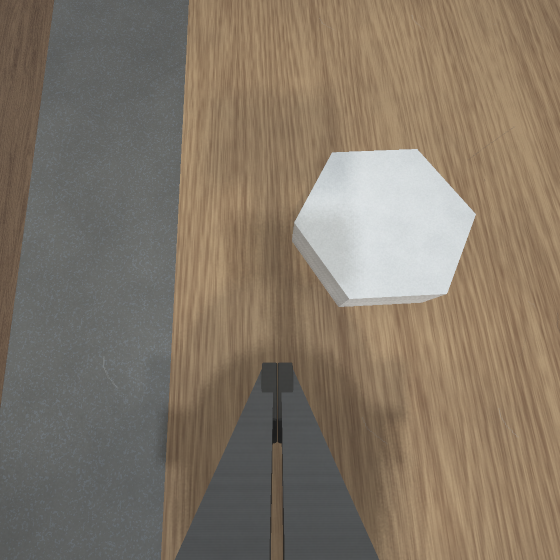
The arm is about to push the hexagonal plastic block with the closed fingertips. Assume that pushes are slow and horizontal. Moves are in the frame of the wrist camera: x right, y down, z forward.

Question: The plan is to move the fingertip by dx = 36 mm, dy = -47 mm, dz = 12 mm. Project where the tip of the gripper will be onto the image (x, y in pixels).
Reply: [351, 268]

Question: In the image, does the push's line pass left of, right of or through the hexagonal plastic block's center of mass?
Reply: Through it

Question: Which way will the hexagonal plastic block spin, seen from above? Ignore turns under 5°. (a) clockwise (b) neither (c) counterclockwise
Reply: b
